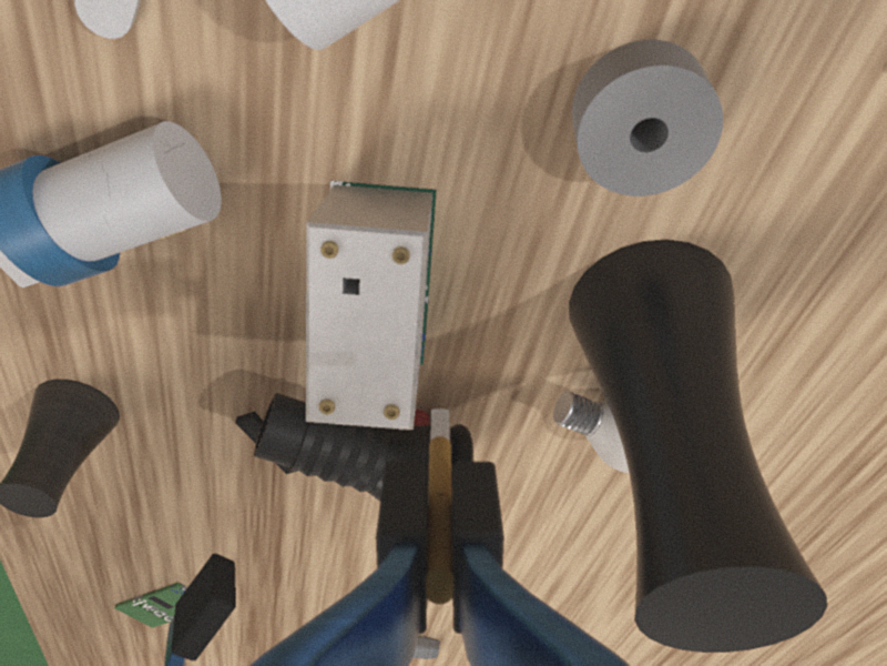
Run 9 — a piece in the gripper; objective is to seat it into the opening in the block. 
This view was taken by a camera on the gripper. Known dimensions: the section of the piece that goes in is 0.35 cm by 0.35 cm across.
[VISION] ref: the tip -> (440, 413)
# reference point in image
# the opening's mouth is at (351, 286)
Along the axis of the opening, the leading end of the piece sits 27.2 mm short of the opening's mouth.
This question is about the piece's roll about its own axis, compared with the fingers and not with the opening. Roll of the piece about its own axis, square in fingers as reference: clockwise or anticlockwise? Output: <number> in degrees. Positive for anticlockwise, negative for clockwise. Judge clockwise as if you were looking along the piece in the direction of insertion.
-0.6
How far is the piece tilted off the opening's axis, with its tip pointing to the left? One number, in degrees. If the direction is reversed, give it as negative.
1.1
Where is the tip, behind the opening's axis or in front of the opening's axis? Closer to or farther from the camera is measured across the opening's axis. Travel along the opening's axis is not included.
Behind
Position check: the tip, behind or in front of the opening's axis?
Behind
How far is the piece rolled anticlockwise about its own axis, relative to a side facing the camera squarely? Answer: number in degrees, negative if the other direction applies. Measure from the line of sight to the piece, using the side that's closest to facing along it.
-0.5
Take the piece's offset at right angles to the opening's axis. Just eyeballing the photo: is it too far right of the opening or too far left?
It's too far right.
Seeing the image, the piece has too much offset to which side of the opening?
The right
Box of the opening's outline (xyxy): [342, 277, 360, 295]
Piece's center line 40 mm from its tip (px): (439, 545)
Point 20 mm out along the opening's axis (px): (338, 320)
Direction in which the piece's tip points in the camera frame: [0.00, -0.40, 0.91]
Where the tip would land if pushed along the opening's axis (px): (442, 355)
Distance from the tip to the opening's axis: 27.3 mm
